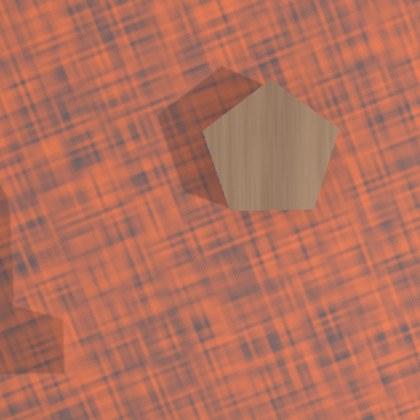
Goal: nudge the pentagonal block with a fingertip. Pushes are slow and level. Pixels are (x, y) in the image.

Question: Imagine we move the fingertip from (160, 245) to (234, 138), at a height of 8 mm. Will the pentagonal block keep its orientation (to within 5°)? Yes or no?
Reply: No
